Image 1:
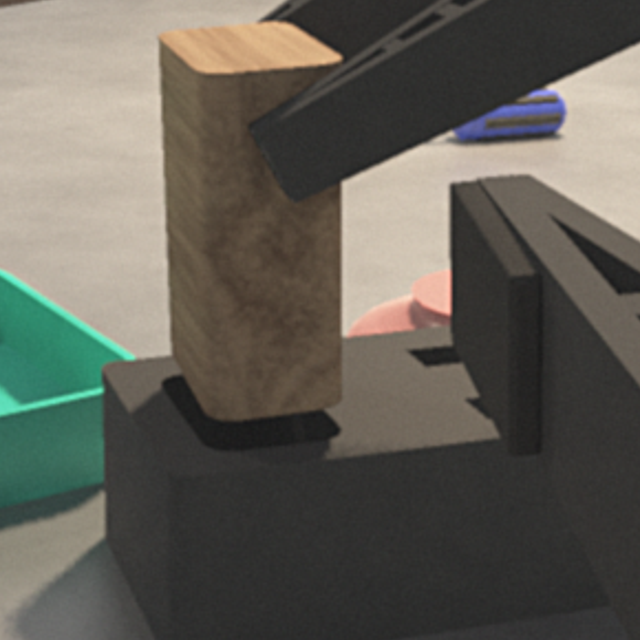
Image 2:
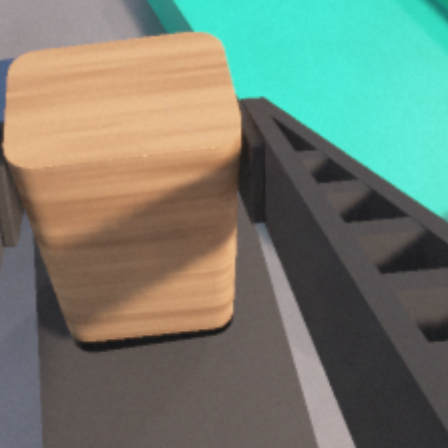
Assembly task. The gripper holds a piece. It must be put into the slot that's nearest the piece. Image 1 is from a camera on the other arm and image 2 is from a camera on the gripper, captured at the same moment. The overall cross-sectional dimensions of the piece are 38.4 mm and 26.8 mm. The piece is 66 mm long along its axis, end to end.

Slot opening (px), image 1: x=247, y=405
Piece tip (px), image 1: x=253, y=373
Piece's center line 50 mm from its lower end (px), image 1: x=247, y=129
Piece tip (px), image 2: x=146, y=281
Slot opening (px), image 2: x=146, y=289
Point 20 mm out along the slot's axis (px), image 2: x=144, y=250
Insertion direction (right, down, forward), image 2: [0.06, 0.64, 0.77]
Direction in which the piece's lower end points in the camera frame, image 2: [0.10, 0.66, 0.74]
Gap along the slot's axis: 7 mm
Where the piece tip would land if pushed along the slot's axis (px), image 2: x=147, y=293
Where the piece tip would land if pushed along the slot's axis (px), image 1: x=252, y=405

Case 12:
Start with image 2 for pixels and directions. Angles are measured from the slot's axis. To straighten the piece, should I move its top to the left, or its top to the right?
Top to the right

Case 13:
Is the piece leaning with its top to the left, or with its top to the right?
Top to the left

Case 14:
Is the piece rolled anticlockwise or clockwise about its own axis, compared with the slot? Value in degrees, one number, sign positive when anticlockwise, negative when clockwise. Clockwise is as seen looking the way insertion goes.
-3

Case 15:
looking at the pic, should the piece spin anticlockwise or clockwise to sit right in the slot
anticlockwise

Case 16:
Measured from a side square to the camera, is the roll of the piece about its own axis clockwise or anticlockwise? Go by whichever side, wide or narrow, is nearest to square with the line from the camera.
Clockwise

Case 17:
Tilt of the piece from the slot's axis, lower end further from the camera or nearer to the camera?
Nearer

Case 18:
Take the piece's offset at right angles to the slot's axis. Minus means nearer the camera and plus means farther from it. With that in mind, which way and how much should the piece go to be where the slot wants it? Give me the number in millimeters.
+1 mm

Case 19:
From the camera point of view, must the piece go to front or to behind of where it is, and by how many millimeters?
To behind, 1 mm
